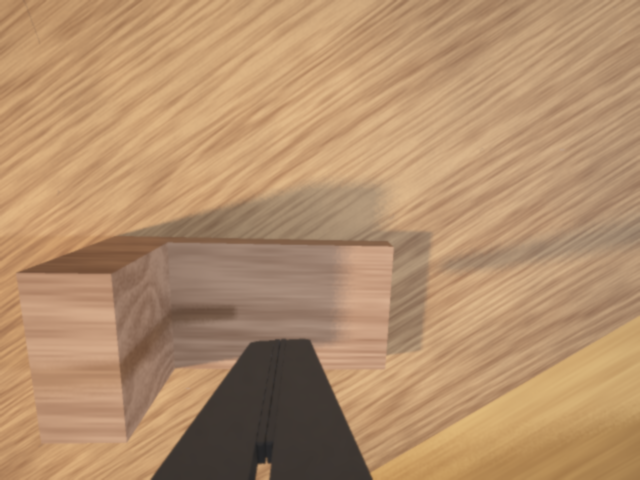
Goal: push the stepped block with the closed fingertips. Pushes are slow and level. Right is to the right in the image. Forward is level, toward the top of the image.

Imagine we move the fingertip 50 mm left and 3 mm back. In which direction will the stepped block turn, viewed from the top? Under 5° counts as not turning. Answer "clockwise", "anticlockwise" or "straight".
straight
